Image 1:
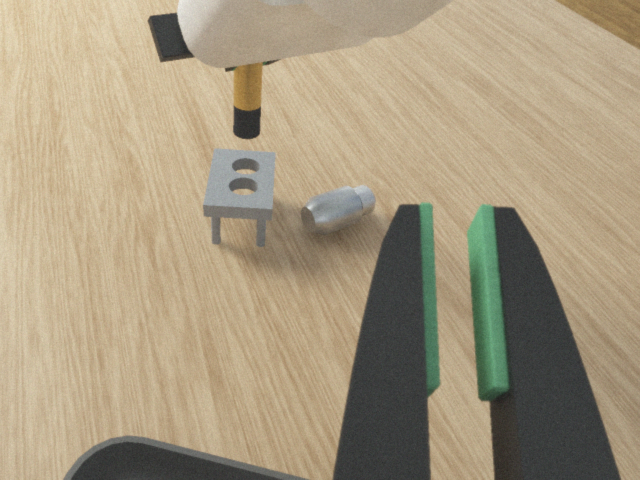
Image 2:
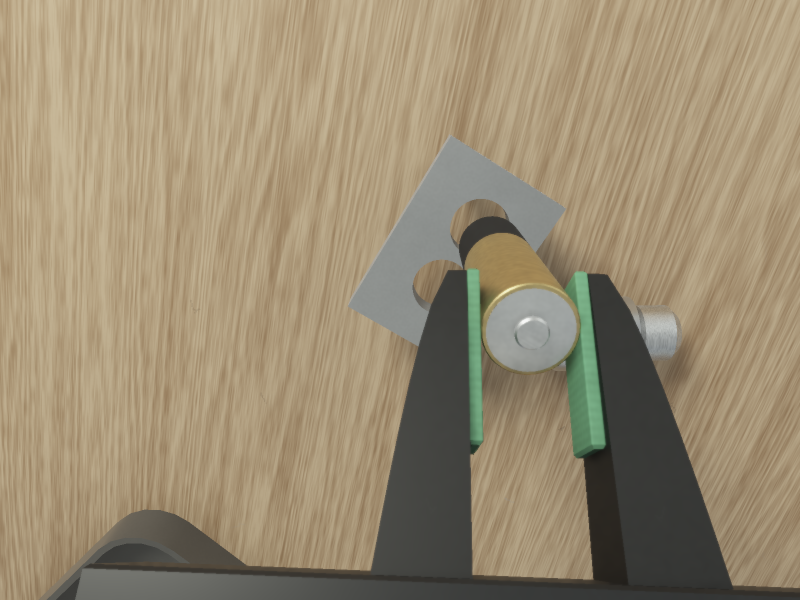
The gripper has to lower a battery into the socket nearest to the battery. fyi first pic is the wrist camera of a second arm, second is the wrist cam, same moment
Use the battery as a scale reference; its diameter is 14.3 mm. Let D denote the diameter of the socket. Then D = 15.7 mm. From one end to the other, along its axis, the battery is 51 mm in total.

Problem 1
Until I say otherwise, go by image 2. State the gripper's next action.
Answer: It's lined up and straight, so guide it straight in.
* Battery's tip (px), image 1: [246, 132]
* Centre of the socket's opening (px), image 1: [245, 166]
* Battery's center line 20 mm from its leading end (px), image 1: [247, 98]
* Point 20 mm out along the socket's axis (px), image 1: [246, 134]
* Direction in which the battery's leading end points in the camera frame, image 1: [-0.10, 0.76, 0.65]
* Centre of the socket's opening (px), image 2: [480, 228]
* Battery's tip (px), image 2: [490, 247]
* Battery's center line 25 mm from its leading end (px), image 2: [506, 279]
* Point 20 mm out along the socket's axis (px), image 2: [488, 247]
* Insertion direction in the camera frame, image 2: [0.04, -0.33, 0.94]
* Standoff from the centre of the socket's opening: 21.2 mm
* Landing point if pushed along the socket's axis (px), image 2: [481, 227]
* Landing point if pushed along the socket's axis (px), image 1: [246, 165]
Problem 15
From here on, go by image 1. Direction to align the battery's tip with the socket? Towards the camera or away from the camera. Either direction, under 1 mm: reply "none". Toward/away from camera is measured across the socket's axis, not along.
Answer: none
